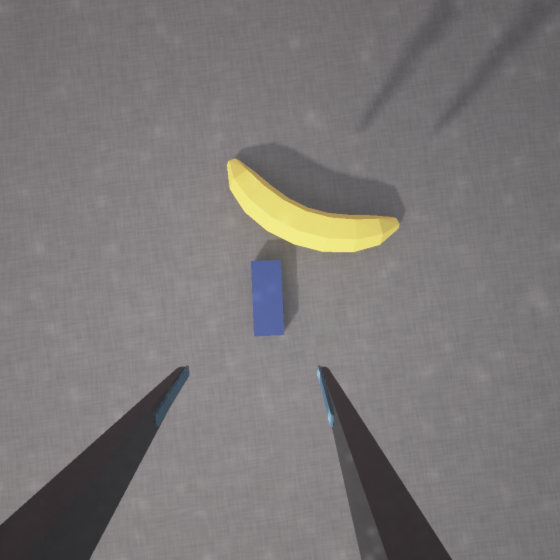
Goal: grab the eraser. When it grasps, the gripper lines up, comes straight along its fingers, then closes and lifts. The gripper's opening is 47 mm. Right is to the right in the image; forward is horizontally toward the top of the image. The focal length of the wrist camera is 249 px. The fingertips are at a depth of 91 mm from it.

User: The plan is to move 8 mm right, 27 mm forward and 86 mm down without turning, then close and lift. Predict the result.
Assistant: It's held firmly, and lifts cleanly.

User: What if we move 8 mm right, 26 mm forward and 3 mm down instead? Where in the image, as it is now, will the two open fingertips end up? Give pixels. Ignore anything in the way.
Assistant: [213, 298] and [335, 298]

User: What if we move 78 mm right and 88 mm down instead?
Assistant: [343, 331] and [408, 331]

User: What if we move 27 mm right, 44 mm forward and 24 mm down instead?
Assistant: [267, 258] and [367, 258]

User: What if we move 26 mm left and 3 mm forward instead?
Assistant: [117, 363] and [245, 363]
